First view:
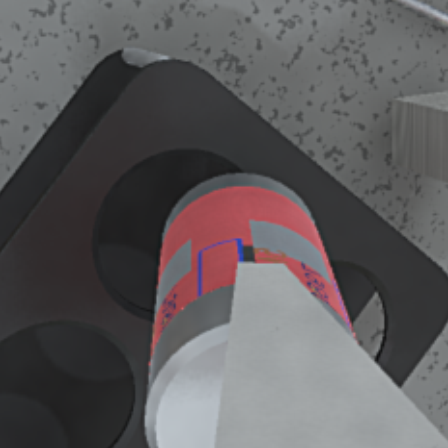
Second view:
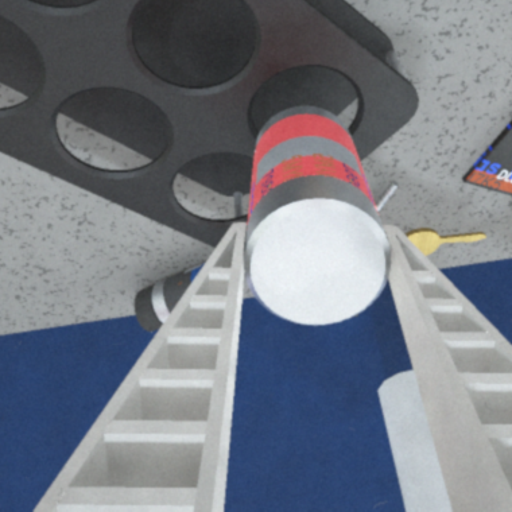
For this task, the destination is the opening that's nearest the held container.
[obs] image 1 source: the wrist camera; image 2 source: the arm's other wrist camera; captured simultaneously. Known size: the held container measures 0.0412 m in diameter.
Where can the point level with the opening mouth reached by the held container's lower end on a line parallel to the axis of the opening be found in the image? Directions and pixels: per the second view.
(301, 139)
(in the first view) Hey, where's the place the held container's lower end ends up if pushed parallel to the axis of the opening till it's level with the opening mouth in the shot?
(230, 236)
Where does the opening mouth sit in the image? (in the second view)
(306, 114)
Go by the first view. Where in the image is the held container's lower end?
(239, 243)
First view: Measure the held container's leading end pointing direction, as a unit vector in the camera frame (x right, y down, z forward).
[-0.01, -0.32, 0.95]
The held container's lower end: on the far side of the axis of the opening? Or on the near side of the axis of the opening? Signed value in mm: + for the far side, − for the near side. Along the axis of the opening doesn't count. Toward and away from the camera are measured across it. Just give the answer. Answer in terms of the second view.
13
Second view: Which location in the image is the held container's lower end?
(303, 150)
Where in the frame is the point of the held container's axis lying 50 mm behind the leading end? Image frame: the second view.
(310, 209)
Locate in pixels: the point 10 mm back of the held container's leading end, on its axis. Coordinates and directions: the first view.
(241, 258)
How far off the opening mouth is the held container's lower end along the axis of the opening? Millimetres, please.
7 mm
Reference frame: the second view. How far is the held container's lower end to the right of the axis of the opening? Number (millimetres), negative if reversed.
-4
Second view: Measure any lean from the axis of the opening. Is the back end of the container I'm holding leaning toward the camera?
Yes.
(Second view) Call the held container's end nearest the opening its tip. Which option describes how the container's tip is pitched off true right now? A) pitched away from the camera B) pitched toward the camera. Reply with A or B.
A
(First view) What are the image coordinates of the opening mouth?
(181, 237)
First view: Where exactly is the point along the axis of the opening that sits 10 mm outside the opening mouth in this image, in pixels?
(193, 248)
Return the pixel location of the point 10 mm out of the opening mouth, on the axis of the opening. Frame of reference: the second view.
(309, 129)
